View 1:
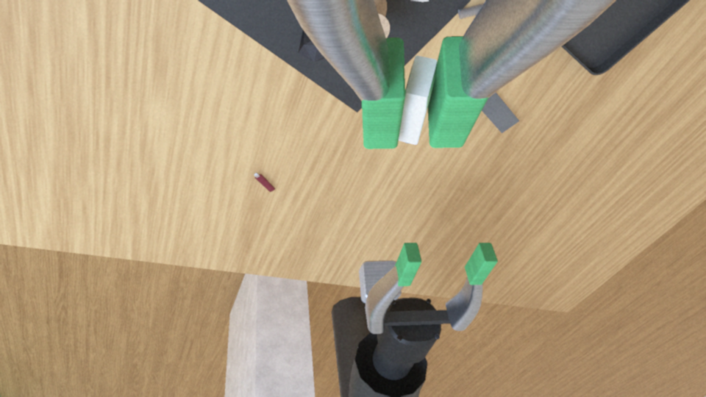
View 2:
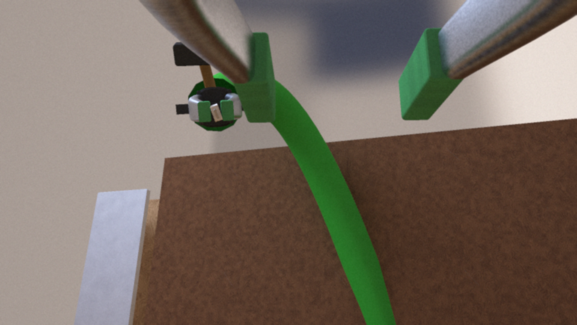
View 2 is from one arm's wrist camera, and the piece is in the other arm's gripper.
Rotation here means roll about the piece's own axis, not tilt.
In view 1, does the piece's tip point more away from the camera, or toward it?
Away
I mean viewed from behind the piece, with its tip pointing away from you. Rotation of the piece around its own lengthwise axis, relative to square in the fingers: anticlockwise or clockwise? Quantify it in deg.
Clockwise, 16°
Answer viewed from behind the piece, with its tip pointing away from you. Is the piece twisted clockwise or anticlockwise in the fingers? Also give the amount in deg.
Clockwise, 16°
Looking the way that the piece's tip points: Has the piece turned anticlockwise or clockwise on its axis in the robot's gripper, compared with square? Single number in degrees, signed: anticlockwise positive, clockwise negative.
-16
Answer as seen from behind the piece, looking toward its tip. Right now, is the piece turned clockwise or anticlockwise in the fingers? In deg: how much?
Clockwise, 16°
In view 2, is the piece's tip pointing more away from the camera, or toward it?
Toward
